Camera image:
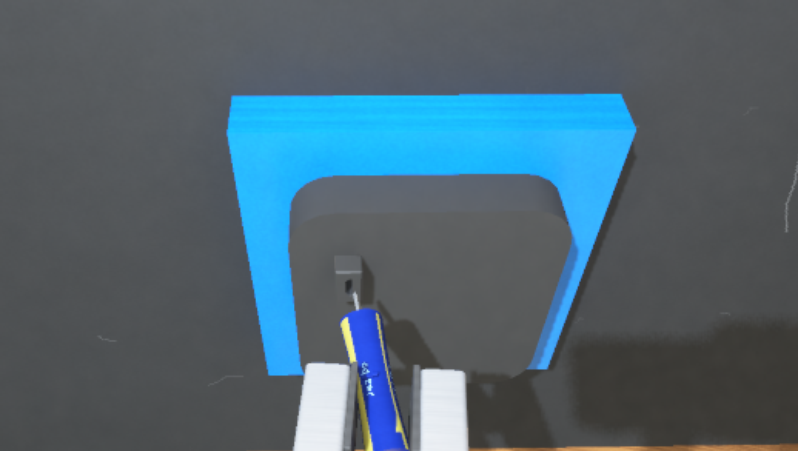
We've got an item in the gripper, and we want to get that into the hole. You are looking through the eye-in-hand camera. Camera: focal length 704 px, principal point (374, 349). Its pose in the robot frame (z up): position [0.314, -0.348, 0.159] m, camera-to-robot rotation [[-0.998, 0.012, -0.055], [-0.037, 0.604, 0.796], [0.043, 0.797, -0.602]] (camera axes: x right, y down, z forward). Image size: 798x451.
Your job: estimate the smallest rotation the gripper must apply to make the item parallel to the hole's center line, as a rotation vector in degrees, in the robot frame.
[5, 8, 0]
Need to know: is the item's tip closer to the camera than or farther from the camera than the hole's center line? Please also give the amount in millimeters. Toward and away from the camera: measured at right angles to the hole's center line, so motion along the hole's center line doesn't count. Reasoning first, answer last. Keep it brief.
Tip at (356, 297), hole at (348, 287)
Gap along the axis ≈ 3.8 mm
Pushed straight in, it lands at (355, 283)
Its miss has a component of 3.9 px closer to the camera
Scale that way ≈ 3.27 px/mm
Offset = 3.9 / 3.27 = 1.2 mm
Answer: Closer, 1.2 mm
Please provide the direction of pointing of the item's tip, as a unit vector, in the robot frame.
[0.14, -0.09, -0.99]
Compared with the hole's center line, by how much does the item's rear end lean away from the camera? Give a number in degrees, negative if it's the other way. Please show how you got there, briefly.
Tip at (356, 297)
30 mm back along its center line: (383, 430)
If it were straight, that would be at (360, 424)
The difference has a component of 8.4 px farther from the camera
At about 2.87 px/mm, that's 8.4 / 2.87 = 2.9 mm
Its rear end leans asin(2.9 / 30) = 6° that way, so its tip points closer to the camera
Answer: +6
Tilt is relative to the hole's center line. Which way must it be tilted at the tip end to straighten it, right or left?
right
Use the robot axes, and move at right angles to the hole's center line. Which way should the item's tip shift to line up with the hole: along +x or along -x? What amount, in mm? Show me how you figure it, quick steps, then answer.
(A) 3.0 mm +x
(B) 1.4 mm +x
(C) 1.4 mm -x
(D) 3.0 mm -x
Move right ≈ -1.4 mm, along [-1.00, -0.03, 0.00]
Move farther from the camera ≈ 1.2 mm, along [-0.03, 1.00, 0.00]
x: -1.4 × -1.0 + 1.2 × -0.03 = 1.4 mm
Answer: B
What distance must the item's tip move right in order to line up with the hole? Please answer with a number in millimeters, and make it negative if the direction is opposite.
-1.4
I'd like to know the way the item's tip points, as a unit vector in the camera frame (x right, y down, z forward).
[-0.18, -0.84, 0.51]
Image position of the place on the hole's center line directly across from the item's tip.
(349, 301)
